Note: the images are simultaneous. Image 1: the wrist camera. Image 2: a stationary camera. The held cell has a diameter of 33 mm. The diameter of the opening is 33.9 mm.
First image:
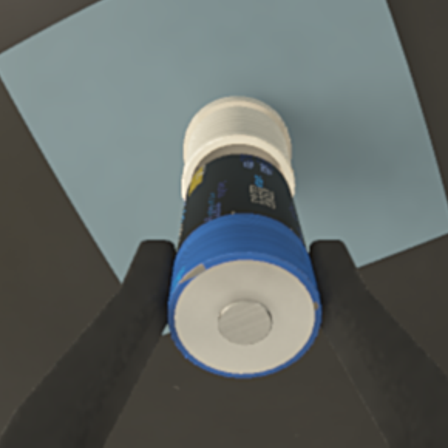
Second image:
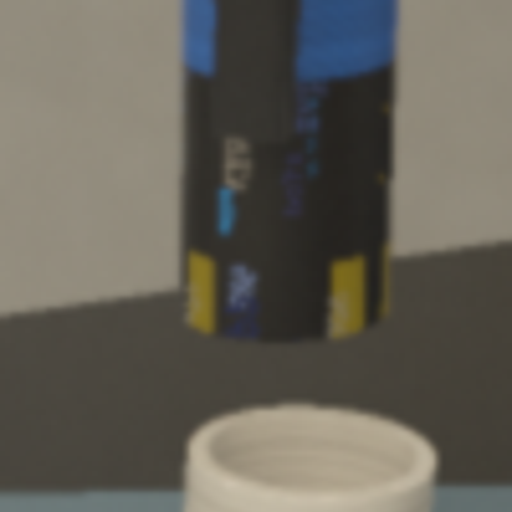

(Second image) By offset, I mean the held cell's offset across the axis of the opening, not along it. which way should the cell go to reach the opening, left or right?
right

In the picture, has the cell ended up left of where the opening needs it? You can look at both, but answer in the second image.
Yes

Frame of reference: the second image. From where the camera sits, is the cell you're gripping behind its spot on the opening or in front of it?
Behind

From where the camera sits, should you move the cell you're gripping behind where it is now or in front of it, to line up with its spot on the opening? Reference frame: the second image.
In front

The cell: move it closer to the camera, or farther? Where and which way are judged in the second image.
Closer

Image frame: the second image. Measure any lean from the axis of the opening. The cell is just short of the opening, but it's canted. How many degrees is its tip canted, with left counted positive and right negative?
-3°

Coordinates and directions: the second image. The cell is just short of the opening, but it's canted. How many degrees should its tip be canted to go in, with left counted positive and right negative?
+3°

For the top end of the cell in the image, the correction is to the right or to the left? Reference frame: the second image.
right
